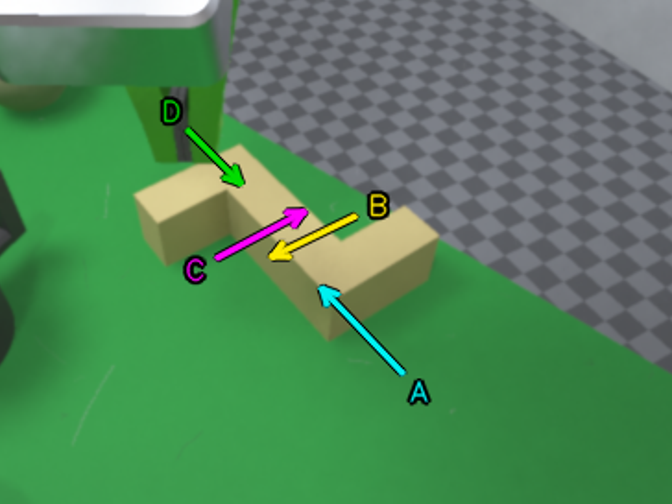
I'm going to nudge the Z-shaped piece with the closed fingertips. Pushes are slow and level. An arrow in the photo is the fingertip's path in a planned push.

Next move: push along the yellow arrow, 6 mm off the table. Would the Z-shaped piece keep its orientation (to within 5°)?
Yes
